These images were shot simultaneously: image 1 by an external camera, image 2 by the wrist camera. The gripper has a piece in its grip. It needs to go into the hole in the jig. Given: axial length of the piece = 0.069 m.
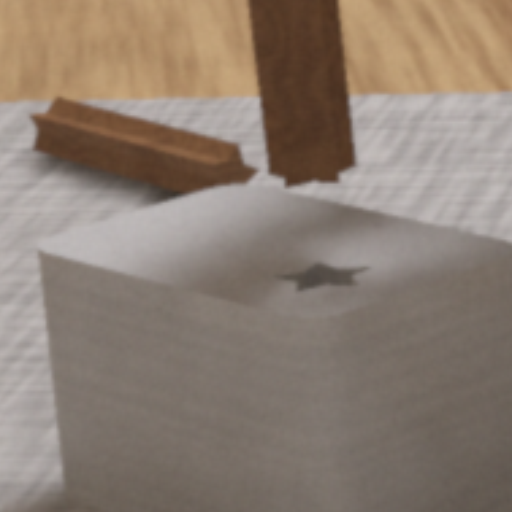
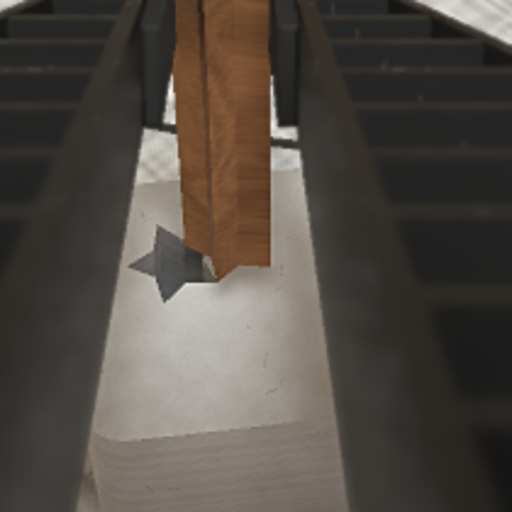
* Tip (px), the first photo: (312, 174)
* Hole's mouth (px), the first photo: (323, 276)
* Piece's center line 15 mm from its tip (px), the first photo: (301, 78)
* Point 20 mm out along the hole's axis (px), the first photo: (313, 146)
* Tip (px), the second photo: (231, 244)
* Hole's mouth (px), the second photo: (175, 261)
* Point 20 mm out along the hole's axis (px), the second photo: (170, 184)
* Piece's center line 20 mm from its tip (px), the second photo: (228, 154)
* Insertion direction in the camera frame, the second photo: [0.01, 0.74, 0.68]
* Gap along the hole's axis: 0.013 m
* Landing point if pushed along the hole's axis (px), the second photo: (232, 292)
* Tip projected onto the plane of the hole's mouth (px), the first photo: (319, 256)
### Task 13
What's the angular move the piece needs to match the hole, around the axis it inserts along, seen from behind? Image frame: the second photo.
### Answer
6.4 degrees counterclockwise
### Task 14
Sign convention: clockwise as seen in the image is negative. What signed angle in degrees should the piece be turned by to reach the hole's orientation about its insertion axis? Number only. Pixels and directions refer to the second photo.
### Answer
6.4
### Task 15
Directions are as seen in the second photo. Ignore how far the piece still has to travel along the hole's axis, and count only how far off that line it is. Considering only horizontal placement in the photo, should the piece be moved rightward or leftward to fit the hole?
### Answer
It should be moved leftward.
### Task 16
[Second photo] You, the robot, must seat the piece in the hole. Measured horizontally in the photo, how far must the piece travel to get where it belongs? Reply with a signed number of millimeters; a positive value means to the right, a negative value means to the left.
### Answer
-9 mm
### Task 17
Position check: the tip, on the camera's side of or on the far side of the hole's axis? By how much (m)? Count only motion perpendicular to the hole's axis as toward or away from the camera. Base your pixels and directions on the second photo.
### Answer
0.006 m to the camera's side
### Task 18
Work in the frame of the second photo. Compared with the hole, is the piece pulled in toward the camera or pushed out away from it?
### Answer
Pulled in
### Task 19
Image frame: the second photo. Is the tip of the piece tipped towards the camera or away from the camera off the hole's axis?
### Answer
Towards
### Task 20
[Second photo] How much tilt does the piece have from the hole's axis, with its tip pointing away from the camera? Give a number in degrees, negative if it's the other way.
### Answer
-2.9
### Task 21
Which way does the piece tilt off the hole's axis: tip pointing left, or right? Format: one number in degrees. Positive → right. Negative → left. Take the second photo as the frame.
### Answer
0.5
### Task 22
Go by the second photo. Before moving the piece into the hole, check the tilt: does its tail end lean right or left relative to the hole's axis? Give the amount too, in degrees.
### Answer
0.5° left
